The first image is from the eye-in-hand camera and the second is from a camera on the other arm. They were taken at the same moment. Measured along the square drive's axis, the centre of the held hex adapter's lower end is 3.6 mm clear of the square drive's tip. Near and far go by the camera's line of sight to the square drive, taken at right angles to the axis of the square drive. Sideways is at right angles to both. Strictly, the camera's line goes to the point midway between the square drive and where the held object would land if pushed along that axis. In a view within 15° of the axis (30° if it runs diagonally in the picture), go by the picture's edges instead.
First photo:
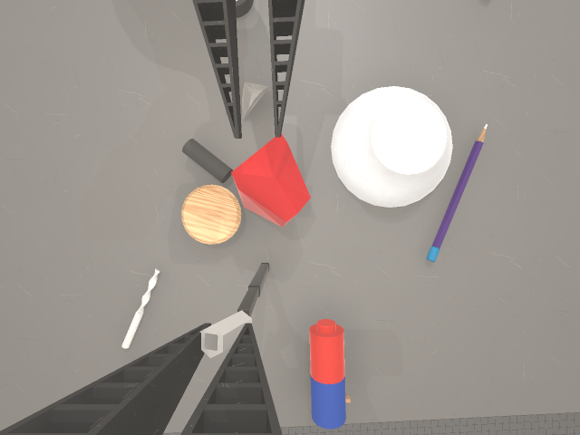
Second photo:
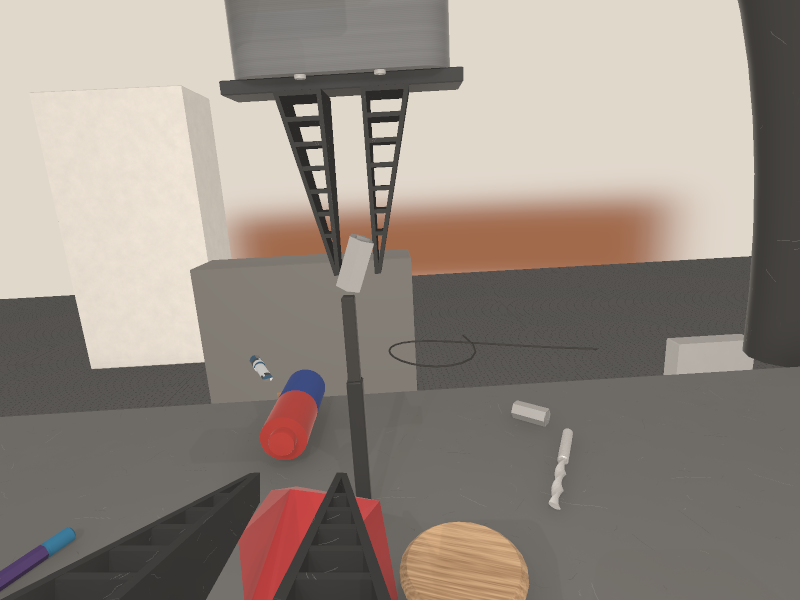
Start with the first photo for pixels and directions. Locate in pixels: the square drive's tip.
(243, 315)
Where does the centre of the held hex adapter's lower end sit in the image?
(241, 323)
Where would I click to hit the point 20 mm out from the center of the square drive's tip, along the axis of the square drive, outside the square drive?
(235, 331)
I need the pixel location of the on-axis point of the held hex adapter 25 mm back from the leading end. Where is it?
(212, 340)
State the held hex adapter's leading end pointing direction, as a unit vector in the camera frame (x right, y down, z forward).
[0.35, 0.06, 0.94]
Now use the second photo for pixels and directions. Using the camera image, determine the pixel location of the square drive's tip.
(348, 296)
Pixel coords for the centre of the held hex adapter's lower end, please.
(348, 287)
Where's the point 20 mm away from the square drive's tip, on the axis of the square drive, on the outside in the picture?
(344, 256)
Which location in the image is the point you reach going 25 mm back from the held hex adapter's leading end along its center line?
(362, 240)
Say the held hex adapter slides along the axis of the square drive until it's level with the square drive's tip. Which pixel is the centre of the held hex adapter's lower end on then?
(349, 294)
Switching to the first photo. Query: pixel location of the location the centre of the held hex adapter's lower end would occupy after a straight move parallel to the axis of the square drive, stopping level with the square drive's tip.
(242, 320)
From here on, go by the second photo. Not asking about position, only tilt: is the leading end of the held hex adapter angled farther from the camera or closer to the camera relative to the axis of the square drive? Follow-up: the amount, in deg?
Farther, 8 deg
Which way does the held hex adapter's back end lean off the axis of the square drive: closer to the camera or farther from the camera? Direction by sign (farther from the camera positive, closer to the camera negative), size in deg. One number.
-8
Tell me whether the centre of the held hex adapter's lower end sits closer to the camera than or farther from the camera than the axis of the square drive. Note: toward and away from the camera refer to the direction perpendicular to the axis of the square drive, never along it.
Farther
